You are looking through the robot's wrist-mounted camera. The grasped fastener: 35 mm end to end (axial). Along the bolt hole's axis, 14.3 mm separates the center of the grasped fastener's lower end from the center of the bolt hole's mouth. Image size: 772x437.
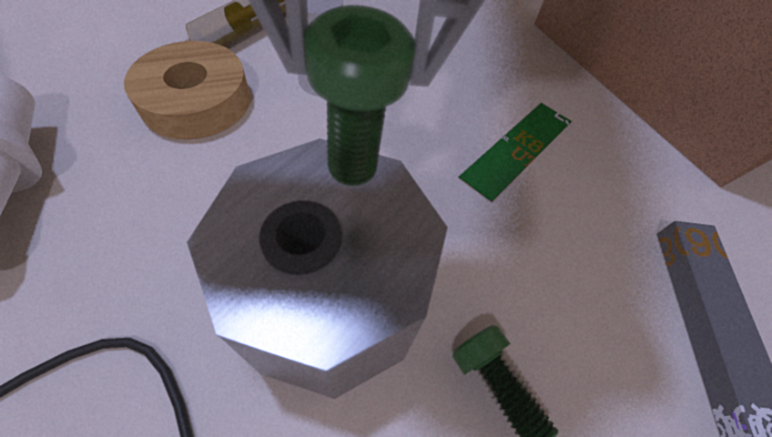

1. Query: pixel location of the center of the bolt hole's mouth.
(300, 233)
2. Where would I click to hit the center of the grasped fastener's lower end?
(352, 167)
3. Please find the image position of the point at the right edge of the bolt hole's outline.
(325, 230)
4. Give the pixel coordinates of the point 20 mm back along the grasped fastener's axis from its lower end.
(356, 103)
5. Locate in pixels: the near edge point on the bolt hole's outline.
(301, 254)
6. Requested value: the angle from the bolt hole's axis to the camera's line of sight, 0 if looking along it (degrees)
30
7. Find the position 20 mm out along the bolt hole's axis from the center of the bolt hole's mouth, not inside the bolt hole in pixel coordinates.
(290, 186)
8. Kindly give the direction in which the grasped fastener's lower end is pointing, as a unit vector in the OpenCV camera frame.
[-0.12, 0.52, 0.85]
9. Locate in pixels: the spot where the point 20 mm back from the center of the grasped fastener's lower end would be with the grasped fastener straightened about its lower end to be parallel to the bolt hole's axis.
(352, 102)
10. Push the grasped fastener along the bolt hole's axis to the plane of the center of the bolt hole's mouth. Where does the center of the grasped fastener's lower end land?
(352, 200)
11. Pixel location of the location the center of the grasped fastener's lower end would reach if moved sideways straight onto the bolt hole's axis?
(293, 201)
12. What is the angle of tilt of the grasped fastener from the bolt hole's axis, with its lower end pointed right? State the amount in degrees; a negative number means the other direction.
-2
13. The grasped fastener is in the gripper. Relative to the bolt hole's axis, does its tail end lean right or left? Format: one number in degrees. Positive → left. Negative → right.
-2
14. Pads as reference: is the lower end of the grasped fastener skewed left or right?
left
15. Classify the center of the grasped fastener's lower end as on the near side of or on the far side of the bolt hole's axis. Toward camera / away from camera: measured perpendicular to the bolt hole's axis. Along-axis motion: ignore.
far side
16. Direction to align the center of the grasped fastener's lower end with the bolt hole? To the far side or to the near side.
near side
